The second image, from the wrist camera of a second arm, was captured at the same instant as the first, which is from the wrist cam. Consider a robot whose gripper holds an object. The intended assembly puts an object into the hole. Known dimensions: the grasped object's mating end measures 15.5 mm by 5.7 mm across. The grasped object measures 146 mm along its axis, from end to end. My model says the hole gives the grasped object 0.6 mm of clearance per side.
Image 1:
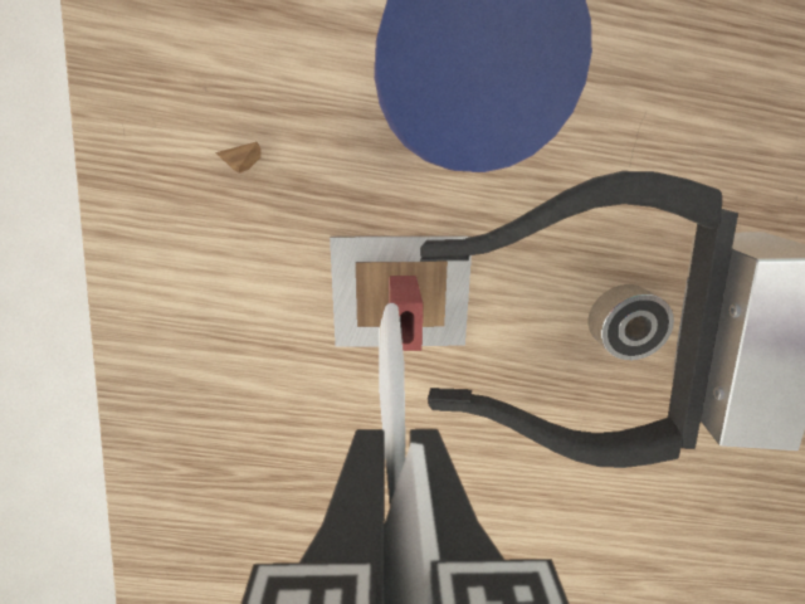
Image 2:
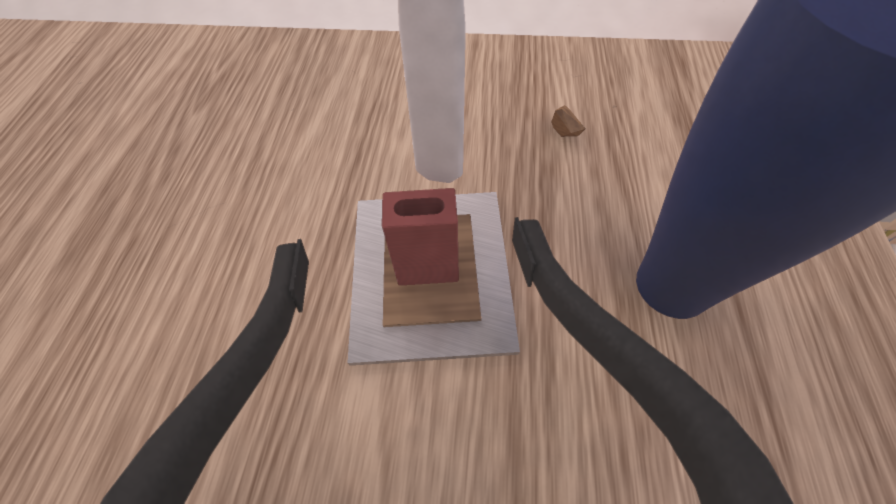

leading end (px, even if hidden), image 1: (388, 316)
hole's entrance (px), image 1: (406, 327)
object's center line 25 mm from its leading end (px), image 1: (389, 340)
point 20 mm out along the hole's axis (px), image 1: (409, 347)
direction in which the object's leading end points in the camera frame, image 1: [-0.04, -0.35, 0.94]
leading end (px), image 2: (439, 177)
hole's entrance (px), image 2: (419, 206)
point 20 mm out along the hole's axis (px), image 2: (413, 165)
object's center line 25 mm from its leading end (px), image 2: (436, 119)
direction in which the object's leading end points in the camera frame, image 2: [0.02, 0.53, 0.85]
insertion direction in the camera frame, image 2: [0.03, 0.53, 0.85]
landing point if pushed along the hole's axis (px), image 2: (440, 185)
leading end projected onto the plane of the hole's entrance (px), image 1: (388, 313)
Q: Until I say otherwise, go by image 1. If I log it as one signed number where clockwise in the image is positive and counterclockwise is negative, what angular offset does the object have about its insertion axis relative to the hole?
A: 15°
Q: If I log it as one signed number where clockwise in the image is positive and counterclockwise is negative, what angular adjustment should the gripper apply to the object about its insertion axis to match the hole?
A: -15°
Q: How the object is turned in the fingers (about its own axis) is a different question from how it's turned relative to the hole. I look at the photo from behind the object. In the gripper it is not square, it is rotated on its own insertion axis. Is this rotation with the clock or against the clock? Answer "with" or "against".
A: with
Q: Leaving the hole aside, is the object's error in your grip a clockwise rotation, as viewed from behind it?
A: Yes
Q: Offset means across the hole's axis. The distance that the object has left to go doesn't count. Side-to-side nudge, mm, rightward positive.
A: 7.8 mm
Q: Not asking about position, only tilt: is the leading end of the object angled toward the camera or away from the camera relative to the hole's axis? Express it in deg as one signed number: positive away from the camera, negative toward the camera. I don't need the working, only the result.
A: +1
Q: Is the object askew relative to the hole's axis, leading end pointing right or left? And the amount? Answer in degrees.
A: 0°
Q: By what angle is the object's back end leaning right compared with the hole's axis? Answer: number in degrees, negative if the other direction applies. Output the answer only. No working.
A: 0
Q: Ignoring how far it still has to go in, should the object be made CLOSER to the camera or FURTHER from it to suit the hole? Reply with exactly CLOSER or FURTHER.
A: FURTHER
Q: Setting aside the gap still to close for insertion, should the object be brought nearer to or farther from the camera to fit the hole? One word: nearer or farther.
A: farther
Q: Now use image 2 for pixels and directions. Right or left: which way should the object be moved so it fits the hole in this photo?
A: left
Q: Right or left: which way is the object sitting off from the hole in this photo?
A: right
